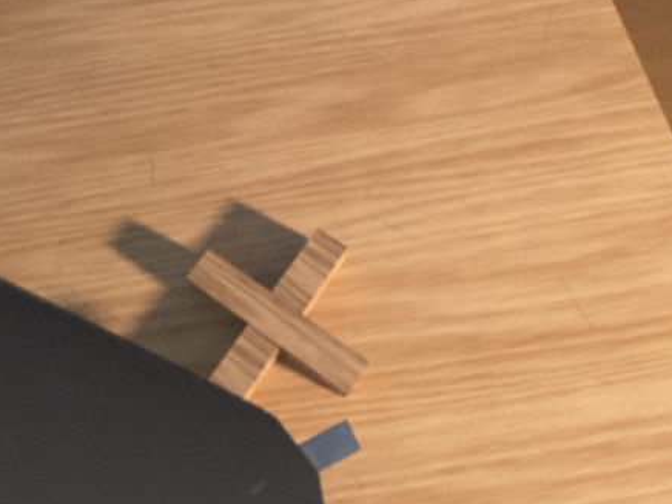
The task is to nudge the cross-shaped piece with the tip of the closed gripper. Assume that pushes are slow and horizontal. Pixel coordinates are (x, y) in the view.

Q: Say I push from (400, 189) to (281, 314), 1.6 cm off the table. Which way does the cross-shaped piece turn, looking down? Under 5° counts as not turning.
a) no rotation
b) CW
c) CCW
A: a
